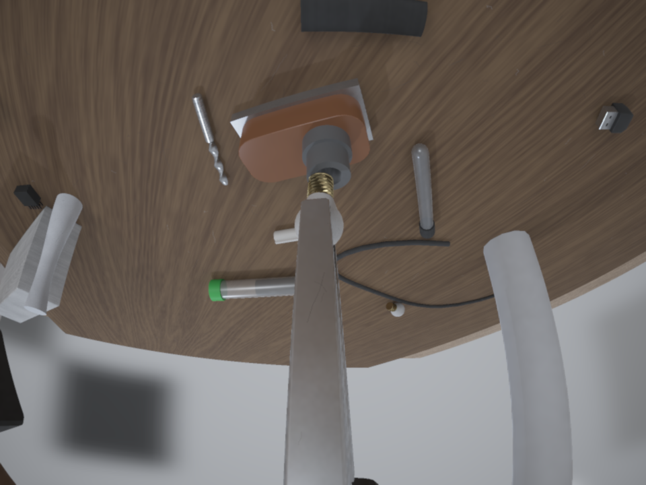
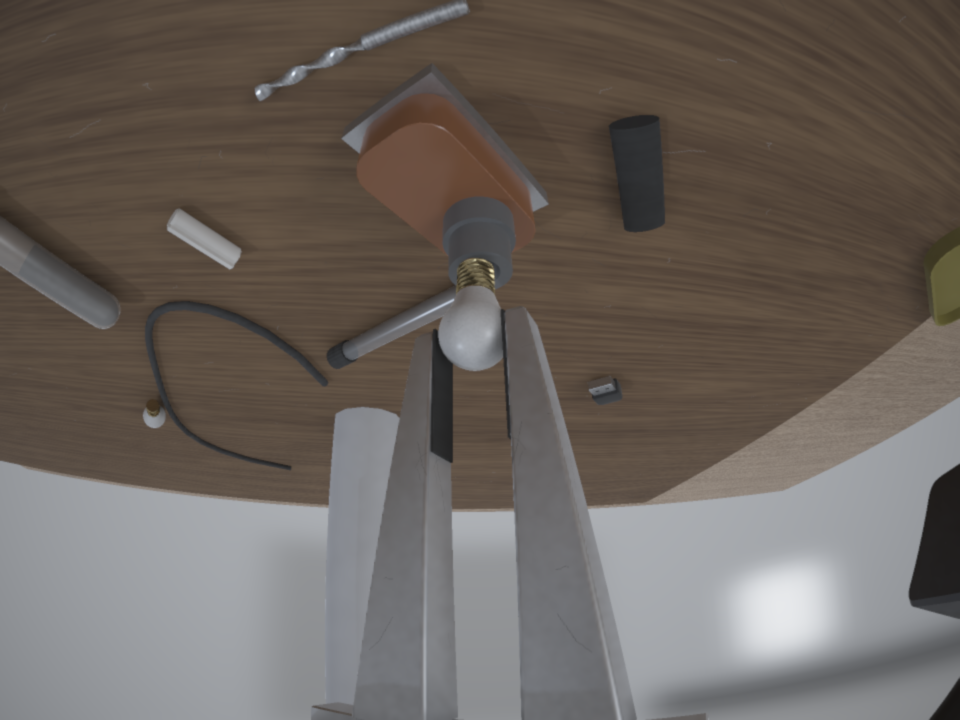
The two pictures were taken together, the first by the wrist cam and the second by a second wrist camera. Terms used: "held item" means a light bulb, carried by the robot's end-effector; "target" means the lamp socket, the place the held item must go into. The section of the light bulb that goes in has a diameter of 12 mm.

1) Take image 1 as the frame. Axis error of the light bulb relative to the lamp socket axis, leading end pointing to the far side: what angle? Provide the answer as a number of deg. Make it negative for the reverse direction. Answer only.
-1
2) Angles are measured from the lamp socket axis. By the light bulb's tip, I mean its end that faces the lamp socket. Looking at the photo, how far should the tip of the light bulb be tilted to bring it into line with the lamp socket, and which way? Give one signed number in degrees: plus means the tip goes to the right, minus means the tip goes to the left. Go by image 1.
-4°
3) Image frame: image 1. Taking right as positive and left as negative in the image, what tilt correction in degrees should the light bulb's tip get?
-4°
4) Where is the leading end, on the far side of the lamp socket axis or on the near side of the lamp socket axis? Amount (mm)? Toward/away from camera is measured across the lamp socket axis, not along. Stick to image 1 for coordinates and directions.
0.2 mm to the far side
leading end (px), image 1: (321, 179)
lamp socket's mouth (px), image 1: (328, 176)
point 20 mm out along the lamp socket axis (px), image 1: (331, 211)
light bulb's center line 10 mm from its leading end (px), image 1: (320, 197)
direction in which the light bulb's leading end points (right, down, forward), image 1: [0.03, -0.87, 0.48]
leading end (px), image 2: (475, 269)
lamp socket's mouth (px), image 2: (480, 272)
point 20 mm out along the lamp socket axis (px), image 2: (482, 324)
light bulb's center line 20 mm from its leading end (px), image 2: (475, 320)
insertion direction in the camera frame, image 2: [-0.04, -0.88, 0.48]
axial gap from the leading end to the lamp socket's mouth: 1.4 mm
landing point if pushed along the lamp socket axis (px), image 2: (475, 266)
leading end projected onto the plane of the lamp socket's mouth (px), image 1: (320, 177)
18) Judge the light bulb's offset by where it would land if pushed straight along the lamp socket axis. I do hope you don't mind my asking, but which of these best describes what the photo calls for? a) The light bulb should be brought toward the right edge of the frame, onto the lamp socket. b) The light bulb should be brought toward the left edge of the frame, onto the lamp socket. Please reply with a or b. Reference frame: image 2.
a
